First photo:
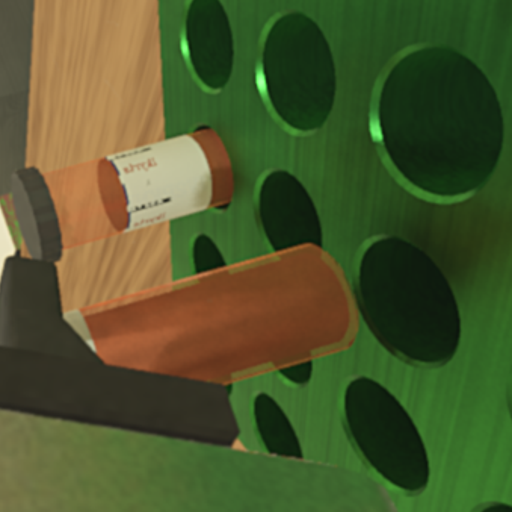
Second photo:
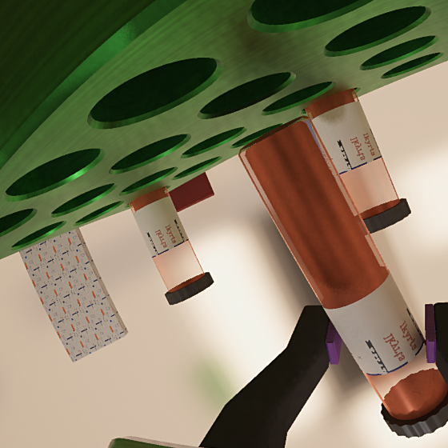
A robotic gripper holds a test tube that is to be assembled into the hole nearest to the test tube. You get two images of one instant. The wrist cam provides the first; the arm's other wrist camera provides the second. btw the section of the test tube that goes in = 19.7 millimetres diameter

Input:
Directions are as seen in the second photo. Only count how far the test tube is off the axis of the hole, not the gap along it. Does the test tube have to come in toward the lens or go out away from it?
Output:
in

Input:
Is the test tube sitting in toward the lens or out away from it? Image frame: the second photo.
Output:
out

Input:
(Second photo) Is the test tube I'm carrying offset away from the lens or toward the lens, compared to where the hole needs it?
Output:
It's offset away from the lens.

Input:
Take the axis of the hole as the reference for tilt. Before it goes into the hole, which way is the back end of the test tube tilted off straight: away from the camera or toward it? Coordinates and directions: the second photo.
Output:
The back end is tilted 4° away from the camera.

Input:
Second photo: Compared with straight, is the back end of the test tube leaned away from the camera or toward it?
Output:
Away from the camera

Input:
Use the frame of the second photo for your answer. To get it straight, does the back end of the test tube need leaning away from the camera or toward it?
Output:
Toward the camera

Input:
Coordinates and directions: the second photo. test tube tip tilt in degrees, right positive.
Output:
-5

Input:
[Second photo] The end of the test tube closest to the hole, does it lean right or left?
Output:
It leans left.

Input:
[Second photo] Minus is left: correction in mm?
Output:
-2 mm
